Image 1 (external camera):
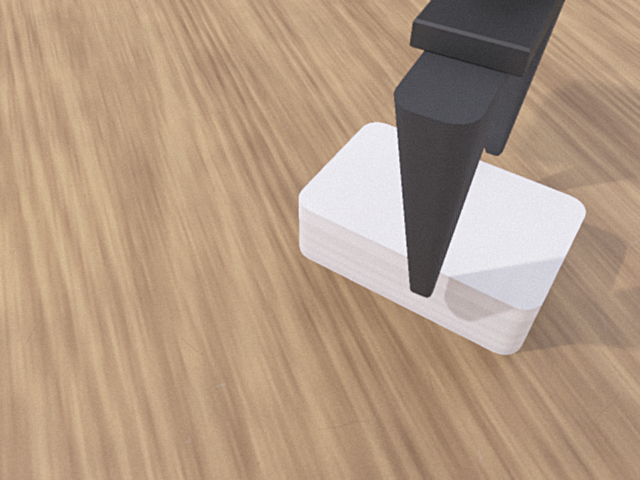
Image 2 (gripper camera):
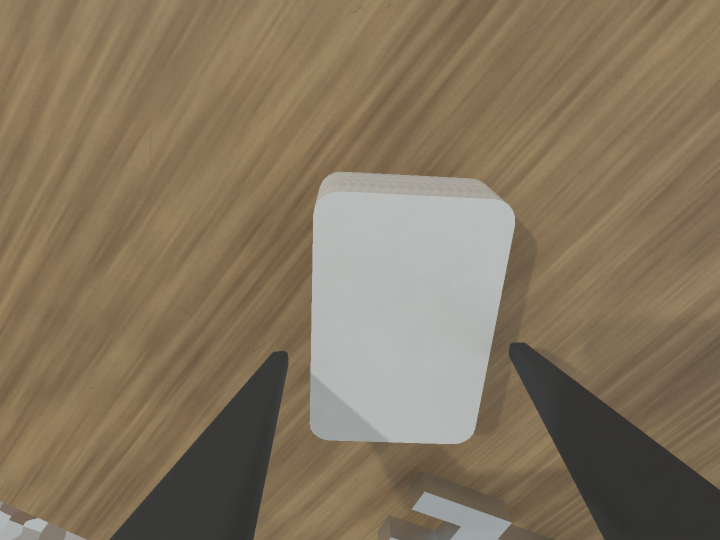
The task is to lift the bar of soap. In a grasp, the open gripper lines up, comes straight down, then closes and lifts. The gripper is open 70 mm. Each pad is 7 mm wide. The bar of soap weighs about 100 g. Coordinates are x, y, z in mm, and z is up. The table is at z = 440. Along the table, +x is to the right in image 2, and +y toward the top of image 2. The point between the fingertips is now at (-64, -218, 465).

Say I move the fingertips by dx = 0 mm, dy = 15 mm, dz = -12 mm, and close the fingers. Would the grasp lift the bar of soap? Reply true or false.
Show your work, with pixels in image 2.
Open fingertips: (290, 299) and (504, 291)
Their height above the table: 14 mm
Way in: clear.
The fingers overlap it by 12 mm from their tips.
Width at the pads: 56 mm
Once gripped, the pads press on it head-on.
Weight: about 100 g
Center of mass: (398, 313), 7 mm horizontally from the middle of where it's gripped
The pads can hold that.
Answer: true

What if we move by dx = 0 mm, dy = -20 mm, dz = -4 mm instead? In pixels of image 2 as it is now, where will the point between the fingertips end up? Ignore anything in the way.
(395, 397)
